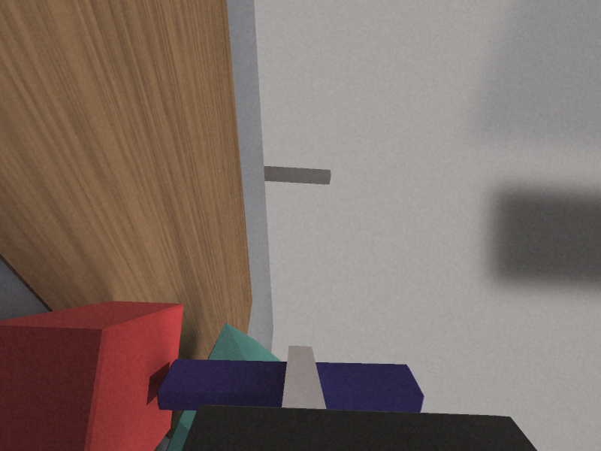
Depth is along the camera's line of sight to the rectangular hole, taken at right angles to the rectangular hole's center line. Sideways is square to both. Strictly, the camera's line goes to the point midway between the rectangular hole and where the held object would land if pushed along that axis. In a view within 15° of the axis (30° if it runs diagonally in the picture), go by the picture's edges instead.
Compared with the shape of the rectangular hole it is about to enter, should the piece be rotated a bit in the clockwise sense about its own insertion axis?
Yes
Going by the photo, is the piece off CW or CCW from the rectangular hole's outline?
It's off 24.4° CCW.
